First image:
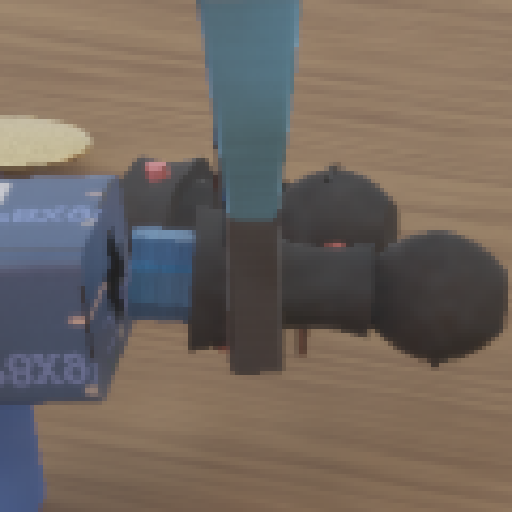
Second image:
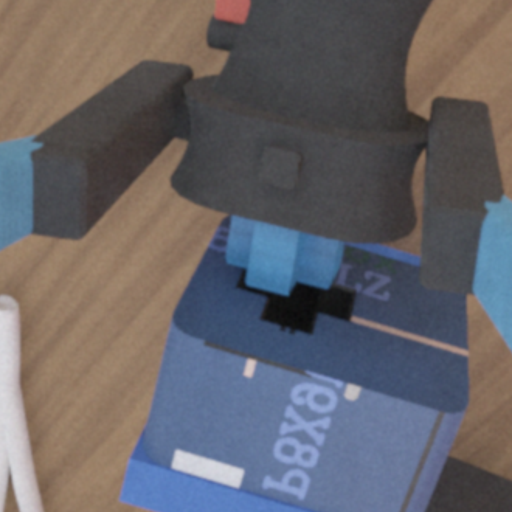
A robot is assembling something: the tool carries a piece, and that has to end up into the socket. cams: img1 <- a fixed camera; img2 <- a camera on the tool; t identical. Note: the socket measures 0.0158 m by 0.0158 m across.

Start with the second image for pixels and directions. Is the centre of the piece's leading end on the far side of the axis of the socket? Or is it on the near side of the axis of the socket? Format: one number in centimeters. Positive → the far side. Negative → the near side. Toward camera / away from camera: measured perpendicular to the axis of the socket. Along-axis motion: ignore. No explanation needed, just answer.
0.07
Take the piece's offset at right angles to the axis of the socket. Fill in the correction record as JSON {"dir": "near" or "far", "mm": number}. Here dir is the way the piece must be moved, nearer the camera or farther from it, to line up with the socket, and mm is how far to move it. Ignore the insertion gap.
{"dir": "near", "mm": 0.7}
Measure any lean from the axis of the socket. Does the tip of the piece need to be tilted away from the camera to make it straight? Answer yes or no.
yes
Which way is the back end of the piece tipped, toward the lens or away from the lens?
Away from the lens
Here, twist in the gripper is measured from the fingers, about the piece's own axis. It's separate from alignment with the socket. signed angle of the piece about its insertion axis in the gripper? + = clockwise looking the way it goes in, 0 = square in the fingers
+6°
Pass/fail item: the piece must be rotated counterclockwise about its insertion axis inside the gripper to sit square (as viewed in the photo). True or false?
True
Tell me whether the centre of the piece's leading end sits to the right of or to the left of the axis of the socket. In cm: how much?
left, 0.29 cm
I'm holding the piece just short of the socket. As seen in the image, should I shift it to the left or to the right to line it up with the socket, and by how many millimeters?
To the right, 2.9 mm
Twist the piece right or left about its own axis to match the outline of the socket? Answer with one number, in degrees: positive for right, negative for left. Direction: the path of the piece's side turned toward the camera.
7
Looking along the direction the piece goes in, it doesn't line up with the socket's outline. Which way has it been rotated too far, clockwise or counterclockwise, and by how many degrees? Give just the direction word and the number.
clockwise 7
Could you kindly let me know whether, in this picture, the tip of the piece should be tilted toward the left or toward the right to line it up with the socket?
The tip should be tilted toward the left.
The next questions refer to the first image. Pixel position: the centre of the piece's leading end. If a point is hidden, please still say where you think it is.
[130, 273]
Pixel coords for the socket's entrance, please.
[115, 276]
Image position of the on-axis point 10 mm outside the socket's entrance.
[171, 274]
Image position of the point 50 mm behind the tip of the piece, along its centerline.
[412, 294]
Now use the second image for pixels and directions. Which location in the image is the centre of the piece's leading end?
[282, 267]
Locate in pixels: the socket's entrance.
[298, 288]
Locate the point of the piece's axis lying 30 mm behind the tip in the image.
[318, 62]
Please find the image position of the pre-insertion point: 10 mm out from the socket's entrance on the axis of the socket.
[315, 230]
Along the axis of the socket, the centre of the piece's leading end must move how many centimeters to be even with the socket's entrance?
0.22 cm
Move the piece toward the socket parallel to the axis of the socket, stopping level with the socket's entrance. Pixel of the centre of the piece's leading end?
[279, 280]
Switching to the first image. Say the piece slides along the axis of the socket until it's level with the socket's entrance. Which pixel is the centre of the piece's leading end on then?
[118, 273]
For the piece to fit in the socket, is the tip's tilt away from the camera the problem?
No
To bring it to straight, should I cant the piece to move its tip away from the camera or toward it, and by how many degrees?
Tip away from the camera, 10°
